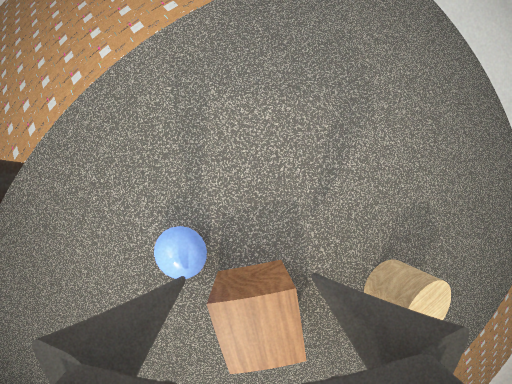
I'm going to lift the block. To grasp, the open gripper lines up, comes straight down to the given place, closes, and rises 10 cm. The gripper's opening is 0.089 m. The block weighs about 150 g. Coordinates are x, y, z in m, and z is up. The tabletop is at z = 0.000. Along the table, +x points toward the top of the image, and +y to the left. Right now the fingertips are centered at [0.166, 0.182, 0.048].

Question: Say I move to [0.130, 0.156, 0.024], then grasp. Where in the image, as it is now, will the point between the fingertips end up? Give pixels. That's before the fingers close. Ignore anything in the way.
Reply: [279, 307]

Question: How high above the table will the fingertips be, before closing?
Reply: 0.024 m

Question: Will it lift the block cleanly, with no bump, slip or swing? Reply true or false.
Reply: false
